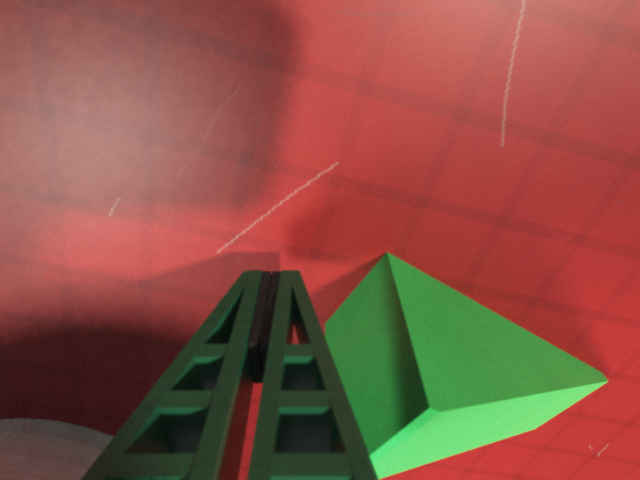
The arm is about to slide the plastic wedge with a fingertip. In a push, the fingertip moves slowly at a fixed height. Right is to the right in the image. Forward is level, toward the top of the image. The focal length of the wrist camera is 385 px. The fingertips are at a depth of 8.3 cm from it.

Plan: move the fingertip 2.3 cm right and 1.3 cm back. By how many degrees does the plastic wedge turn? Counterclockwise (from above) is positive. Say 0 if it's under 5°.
0
